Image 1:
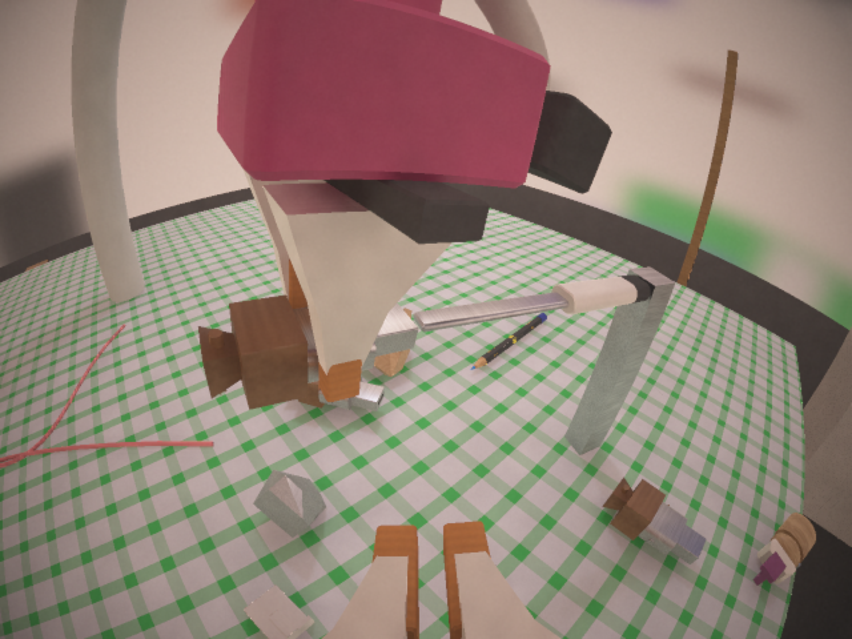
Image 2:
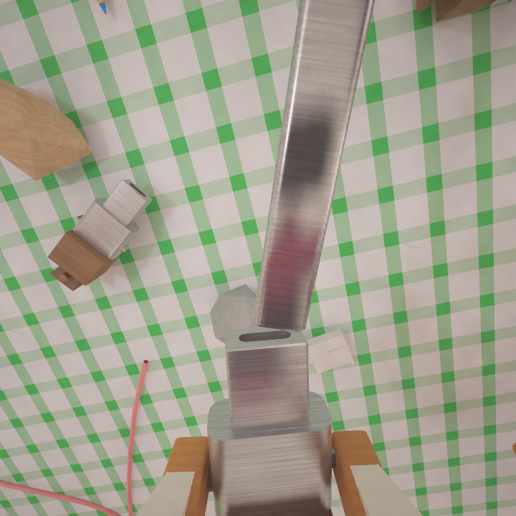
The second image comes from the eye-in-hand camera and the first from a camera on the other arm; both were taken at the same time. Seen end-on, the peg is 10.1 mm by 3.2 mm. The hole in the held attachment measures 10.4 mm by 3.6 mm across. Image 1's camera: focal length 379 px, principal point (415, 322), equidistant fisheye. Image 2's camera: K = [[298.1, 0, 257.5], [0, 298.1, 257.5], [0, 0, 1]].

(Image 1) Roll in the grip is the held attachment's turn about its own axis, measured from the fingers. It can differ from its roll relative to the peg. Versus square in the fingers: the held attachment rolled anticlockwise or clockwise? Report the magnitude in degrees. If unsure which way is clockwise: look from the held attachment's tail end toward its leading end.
Clockwise, 5°
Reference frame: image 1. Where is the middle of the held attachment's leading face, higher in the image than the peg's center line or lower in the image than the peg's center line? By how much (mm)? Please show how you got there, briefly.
Leading end at (405, 324), peg at (417, 322)
Gap along the axis ≈ 3.4 mm
Pushed straight on, it lands at (414, 323)
Its miss has a component of 0.6 px toward the bottom of the picture
Scale that way ≈ 2.95 px/mm
Offset = 0.6 / 2.95 = 0.2 mm
=> Lower, 0.2 mm
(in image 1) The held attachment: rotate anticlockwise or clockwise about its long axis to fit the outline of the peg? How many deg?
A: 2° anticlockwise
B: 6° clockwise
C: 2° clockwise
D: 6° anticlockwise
D
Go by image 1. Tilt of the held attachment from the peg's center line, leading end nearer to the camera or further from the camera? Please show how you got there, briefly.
If it were straight, the held attachment would be seen about 73° from end-on
It's seen about 61° from end-on
Its tail end leans 73 - 61 = 12° nearer to the camera, so its leading end points further from the camera
=> Further
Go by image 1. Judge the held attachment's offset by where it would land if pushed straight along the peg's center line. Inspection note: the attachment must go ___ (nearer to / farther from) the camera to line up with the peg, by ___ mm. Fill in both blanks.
Nearer to, 2.8 mm
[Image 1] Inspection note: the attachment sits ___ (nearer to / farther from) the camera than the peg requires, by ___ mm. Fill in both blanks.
Farther from, 2.8 mm
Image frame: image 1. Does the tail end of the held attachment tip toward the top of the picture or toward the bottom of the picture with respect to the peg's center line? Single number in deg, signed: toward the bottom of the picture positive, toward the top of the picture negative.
1
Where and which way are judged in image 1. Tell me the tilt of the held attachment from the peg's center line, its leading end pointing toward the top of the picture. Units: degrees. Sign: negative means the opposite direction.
1
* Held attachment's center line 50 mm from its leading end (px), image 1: (257, 352)
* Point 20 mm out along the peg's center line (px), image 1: (359, 331)
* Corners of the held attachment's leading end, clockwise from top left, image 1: (396, 301), (419, 328), (414, 348), (392, 321)
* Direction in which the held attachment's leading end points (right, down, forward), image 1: [0.85, -0.16, 0.51]
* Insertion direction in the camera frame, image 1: [0.94, -0.15, 0.32]
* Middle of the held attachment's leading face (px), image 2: (264, 335)
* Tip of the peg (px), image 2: (278, 327)
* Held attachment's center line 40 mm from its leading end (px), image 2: (272, 499)
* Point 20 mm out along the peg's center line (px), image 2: (263, 410)
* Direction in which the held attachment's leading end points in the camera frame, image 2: [-0.05, -0.98, -0.21]
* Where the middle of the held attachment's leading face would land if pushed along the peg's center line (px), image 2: (267, 320)
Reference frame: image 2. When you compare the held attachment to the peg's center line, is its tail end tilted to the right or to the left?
Right
